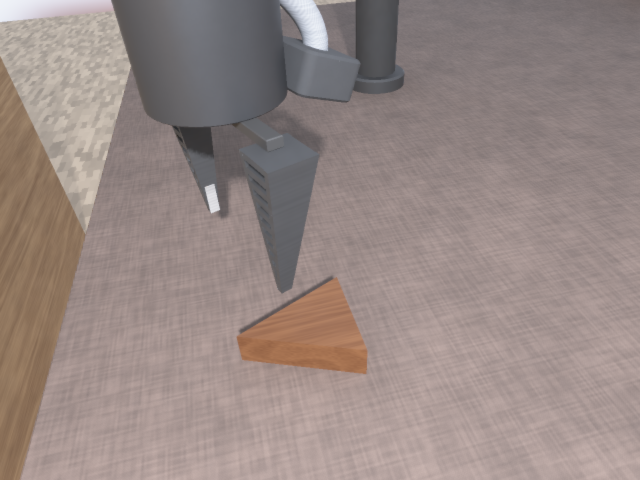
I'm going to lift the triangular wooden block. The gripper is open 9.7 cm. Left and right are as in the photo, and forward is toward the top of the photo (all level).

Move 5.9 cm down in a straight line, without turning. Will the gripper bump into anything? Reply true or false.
true
